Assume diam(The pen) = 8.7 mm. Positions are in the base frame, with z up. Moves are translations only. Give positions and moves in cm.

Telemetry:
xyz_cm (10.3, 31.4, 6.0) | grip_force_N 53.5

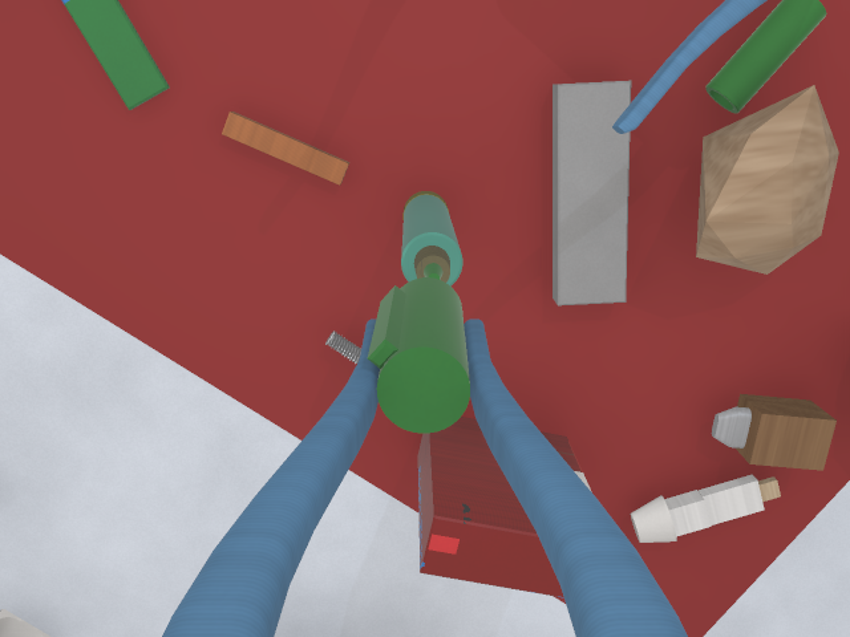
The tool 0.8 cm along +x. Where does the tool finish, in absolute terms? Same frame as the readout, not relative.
(11.1, 31.4, 6.0)
